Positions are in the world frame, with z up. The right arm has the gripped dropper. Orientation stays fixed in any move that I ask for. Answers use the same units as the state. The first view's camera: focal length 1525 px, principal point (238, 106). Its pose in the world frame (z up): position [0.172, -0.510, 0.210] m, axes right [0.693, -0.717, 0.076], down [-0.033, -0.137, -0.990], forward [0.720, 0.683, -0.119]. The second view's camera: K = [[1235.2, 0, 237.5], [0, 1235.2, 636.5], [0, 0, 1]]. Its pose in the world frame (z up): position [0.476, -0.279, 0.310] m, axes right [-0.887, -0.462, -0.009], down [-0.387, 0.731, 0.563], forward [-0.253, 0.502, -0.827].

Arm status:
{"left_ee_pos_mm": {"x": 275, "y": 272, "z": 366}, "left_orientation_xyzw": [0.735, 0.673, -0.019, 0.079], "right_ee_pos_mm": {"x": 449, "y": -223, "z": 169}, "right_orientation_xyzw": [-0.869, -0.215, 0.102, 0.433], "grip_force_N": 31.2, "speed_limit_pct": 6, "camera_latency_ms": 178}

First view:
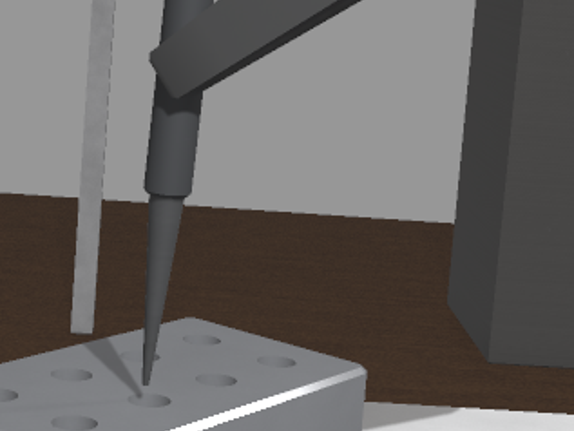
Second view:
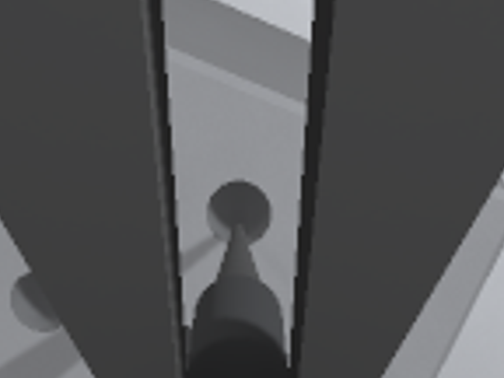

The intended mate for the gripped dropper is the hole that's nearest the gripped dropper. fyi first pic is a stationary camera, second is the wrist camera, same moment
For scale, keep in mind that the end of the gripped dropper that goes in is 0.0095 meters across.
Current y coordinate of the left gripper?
272 mm
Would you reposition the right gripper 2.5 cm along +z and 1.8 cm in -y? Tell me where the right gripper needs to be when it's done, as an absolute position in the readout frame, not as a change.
{"x": 449, "y": -241, "z": 194}
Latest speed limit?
6%
